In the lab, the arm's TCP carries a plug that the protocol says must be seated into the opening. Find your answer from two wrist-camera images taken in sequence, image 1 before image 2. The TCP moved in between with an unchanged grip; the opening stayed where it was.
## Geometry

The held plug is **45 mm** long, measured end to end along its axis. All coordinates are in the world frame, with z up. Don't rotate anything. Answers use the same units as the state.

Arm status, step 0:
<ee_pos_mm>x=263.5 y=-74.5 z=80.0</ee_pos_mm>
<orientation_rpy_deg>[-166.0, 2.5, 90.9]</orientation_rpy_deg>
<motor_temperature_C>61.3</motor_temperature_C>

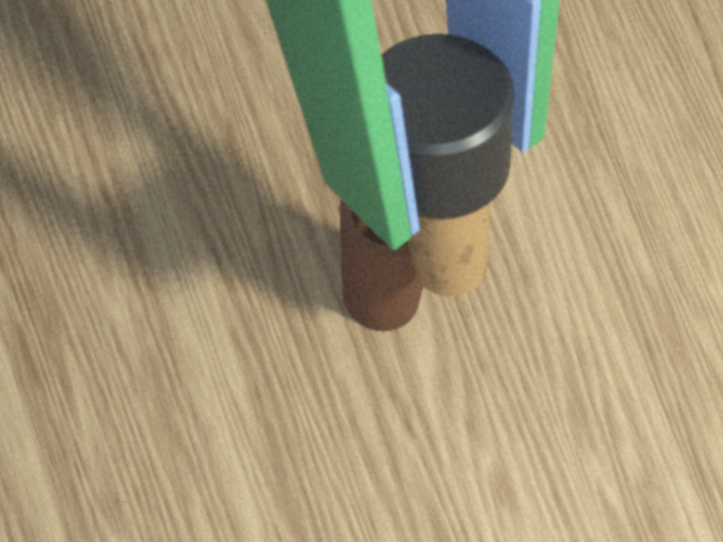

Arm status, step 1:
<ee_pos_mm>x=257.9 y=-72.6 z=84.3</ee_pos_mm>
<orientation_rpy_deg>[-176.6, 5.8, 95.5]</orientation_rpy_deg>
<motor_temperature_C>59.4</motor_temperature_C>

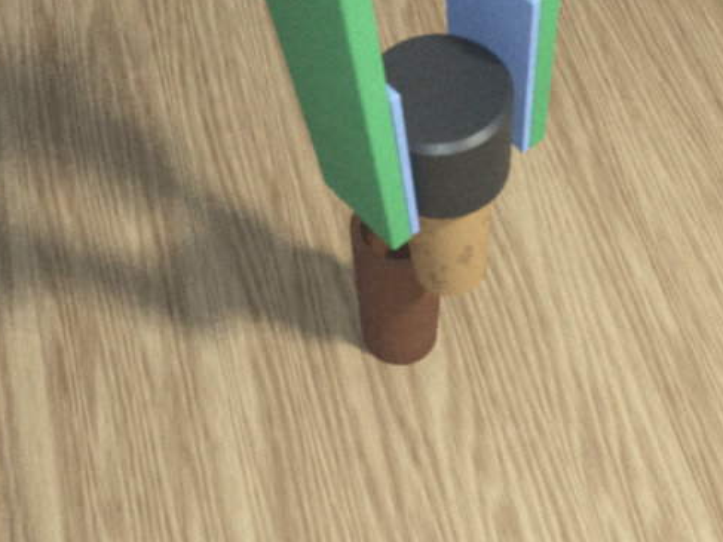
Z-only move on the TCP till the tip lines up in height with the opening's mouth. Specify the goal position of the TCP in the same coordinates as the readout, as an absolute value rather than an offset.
x=257.9 y=-72.6 z=76.4

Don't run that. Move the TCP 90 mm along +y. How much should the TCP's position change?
x=0.0 y=90.0 z=0.0
